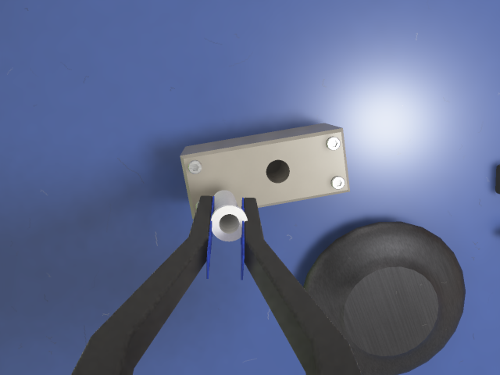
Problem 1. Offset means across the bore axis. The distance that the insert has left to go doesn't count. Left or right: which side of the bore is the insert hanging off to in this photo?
left
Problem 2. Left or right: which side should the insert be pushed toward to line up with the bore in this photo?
right
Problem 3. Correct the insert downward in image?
No
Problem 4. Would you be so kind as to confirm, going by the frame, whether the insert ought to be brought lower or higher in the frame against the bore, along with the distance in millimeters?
Higher, 11.3 mm
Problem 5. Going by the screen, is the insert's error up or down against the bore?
The error is down on the screen.
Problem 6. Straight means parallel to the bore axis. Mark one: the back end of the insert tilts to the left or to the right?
right
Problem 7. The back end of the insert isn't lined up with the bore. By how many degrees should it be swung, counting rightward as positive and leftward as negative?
-2°
